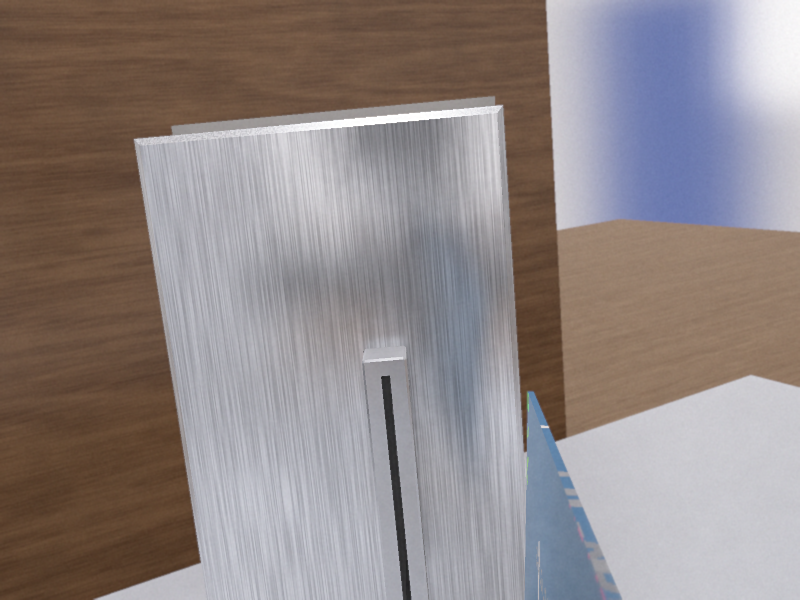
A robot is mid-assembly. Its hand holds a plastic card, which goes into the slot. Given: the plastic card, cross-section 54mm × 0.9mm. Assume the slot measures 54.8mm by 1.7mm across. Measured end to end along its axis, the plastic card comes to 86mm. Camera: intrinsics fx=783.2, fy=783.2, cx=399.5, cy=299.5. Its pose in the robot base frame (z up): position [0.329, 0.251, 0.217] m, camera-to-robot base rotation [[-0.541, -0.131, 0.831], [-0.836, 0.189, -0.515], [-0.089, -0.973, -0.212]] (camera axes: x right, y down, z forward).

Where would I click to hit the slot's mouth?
[398, 511]
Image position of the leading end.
[527, 563]
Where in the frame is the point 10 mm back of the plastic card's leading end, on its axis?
[531, 588]
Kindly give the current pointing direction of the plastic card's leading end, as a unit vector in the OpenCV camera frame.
[0.11, -0.03, 0.99]
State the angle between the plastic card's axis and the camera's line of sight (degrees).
20.2
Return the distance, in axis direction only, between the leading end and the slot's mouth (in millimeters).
28
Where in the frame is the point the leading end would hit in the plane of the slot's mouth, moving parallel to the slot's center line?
[504, 484]
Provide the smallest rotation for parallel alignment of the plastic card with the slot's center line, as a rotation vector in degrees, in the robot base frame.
[-6, -9, 5]
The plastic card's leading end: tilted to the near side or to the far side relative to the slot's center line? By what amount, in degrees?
11.4° to the far side
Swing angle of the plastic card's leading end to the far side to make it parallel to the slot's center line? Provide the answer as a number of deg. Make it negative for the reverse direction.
-11.4
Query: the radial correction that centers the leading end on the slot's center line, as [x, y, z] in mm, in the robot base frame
[11.3, 17.4, -3.8]
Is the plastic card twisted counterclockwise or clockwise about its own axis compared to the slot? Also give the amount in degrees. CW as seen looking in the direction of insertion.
5.1° clockwise
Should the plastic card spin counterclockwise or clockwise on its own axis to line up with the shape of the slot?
Counterclockwise
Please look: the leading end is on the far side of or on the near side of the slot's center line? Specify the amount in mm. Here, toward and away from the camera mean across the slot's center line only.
3 mm to the near side
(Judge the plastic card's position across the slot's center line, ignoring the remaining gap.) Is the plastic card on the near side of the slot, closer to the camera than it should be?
Yes
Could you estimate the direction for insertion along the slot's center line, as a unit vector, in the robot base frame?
[0.84, -0.54, 0.00]
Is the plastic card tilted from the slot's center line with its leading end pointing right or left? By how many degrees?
4.6° right
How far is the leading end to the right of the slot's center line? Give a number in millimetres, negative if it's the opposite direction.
21
